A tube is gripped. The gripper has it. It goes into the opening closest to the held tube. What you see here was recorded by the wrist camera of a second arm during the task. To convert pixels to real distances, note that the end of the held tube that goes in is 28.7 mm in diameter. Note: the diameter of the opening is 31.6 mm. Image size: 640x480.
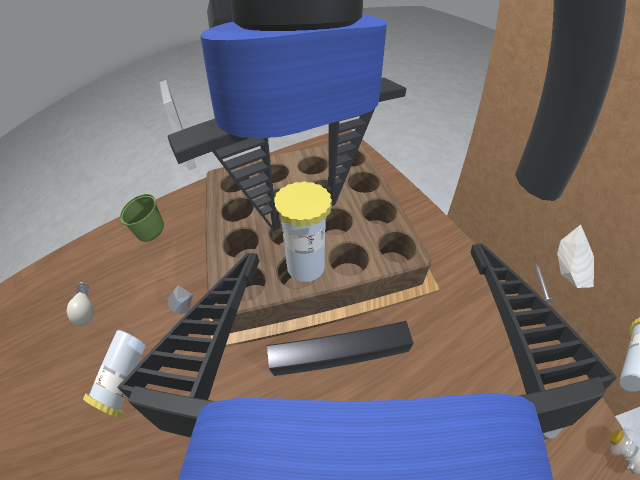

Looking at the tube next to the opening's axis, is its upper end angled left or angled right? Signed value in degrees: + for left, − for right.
-4

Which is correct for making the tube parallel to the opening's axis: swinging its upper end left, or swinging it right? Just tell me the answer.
Left
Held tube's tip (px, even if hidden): (305, 267)
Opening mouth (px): (297, 270)
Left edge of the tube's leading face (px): (289, 269)
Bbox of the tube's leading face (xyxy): [289, 254, 322, 280]
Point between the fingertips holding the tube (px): (303, 215)
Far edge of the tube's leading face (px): (303, 254)
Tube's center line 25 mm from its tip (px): (304, 246)
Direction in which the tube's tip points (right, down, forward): [0.00, 0.66, 0.75]
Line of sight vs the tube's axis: 37 degrees
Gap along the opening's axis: 2 mm
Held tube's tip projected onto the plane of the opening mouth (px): (306, 268)
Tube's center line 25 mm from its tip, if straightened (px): (302, 247)
